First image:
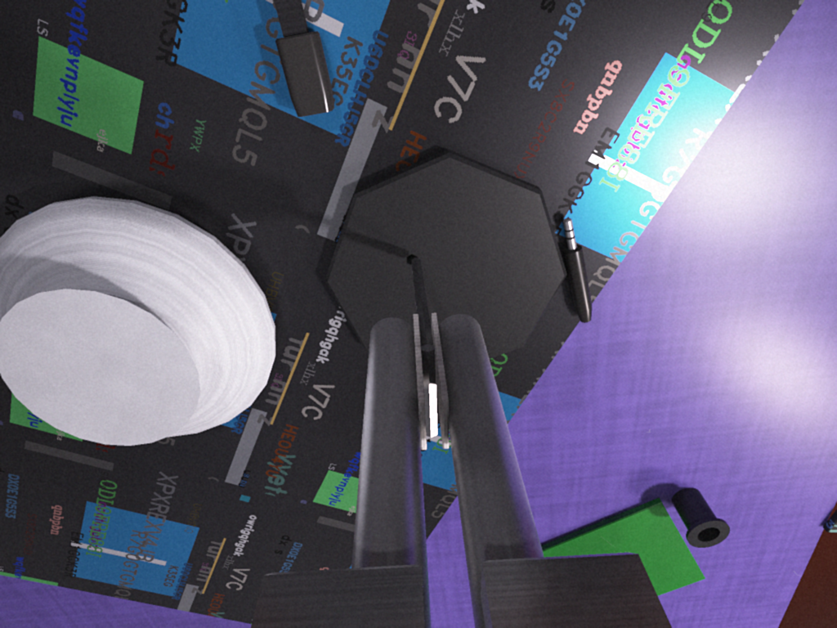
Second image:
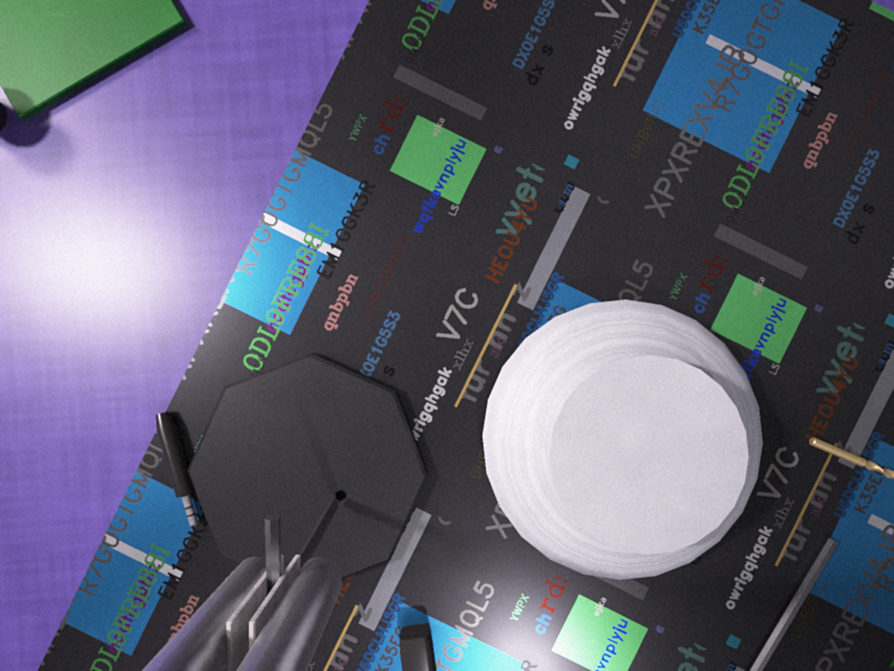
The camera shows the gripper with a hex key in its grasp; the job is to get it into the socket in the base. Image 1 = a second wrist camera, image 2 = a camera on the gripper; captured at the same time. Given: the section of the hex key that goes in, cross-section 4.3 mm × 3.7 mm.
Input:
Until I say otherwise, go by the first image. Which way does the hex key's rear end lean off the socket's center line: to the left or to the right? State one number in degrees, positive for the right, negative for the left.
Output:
1
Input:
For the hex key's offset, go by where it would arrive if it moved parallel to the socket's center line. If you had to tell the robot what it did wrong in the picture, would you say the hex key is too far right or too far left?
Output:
I'd say it's too far right.
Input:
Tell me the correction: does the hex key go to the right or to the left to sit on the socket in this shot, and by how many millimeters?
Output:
To the left, 2 millimeters
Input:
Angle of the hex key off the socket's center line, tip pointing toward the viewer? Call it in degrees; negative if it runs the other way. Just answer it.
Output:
-5
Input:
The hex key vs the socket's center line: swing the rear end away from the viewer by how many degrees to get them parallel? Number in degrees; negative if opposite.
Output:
5
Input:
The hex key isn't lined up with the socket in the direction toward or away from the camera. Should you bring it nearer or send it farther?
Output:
Farther
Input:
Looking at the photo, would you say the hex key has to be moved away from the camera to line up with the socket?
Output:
Yes
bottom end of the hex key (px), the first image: x=416, y=262
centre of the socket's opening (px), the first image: x=411, y=260
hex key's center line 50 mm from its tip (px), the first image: x=422, y=314
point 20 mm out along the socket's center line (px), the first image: x=413, y=281
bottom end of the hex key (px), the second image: x=334, y=504
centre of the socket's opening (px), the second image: x=340, y=496
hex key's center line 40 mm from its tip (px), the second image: x=308, y=548
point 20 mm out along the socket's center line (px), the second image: x=330, y=510
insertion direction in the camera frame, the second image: [0.00, 0.00, 1.00]
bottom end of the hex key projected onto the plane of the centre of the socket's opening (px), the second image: x=336, y=499
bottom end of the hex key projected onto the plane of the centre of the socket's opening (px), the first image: x=415, y=256
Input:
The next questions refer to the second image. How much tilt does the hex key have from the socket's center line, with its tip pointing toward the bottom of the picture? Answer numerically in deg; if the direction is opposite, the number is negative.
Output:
-5
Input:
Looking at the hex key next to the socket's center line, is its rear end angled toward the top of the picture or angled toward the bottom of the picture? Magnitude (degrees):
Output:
down, 5°
